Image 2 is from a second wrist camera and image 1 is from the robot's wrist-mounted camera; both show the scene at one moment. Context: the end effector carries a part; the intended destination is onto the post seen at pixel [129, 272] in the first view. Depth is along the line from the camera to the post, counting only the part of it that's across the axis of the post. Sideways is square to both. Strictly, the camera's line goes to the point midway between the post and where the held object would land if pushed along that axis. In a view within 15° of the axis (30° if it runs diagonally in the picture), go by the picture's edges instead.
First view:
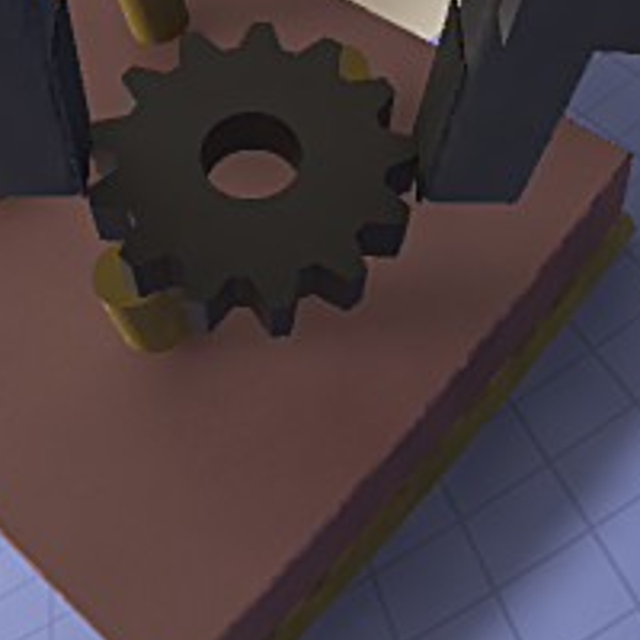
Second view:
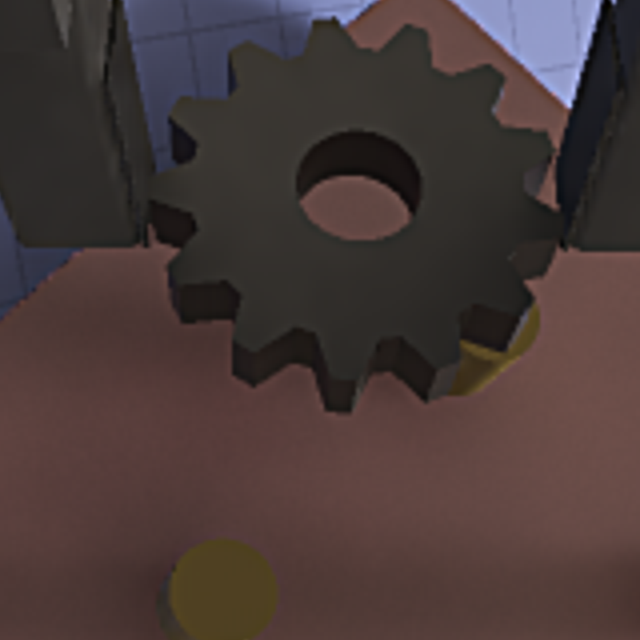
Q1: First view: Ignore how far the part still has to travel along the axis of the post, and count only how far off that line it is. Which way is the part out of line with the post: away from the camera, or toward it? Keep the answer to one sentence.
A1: It is out of line toward the camera.
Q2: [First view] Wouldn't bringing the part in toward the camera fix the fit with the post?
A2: No
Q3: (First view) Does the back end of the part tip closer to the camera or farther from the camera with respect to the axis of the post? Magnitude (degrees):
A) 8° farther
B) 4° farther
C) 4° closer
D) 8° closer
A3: D
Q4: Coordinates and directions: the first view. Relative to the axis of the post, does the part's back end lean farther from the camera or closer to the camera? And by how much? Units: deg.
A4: 8° closer
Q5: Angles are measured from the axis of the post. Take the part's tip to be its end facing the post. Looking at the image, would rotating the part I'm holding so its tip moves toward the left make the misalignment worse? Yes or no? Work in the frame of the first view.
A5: Yes
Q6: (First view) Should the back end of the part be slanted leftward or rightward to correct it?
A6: It should be slanted leftward.
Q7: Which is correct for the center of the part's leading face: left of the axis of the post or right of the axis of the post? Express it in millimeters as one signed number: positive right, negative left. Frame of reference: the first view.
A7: 21.6
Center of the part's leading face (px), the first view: (252, 190)
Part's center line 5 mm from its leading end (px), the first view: (251, 172)
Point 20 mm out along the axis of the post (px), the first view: (91, 203)
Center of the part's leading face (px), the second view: (352, 227)
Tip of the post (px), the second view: (494, 314)
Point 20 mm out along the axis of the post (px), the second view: (550, 258)
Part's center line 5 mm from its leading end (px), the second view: (356, 205)
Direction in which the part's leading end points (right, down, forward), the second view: [-0.03, 0.41, 0.91]
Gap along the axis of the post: 20.8 mm
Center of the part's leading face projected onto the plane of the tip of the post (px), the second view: (314, 290)
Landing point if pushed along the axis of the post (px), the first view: (276, 265)
